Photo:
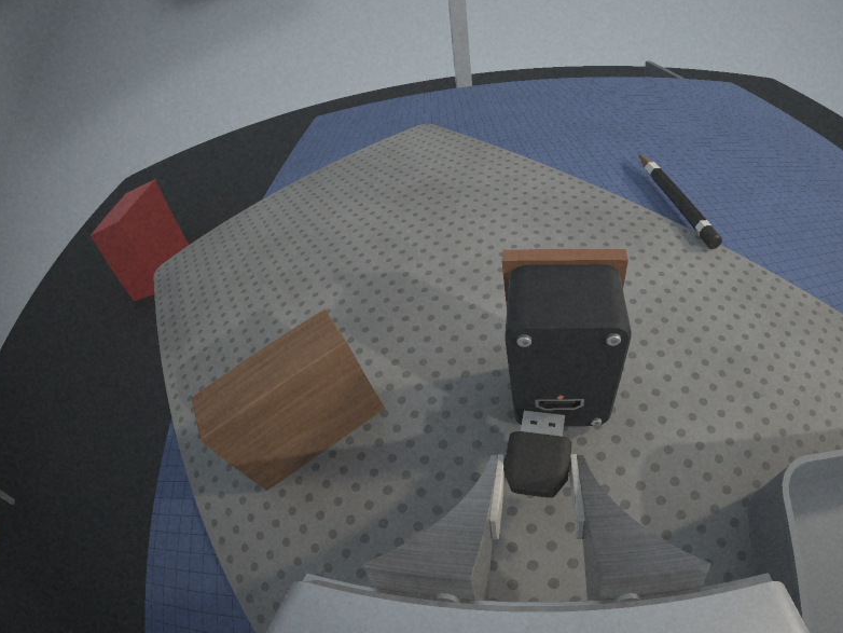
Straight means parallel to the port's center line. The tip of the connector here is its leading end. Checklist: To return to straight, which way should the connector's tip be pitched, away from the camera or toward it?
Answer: The tip should be pitched 4° away from the camera.
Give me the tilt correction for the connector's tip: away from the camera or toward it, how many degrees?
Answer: Away from the camera, 4°
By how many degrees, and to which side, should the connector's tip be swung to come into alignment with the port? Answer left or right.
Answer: 8 degrees, left
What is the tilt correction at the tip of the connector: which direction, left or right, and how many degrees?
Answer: Left, 8°
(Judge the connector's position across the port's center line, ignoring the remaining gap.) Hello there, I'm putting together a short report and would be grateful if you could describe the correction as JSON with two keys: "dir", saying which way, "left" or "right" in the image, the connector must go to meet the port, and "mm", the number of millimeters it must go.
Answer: {"dir": "right", "mm": 5.3}
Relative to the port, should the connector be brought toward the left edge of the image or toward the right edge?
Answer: It should be brought toward the right edge.
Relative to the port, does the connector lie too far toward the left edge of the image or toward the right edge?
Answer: It lies too far toward the left edge.
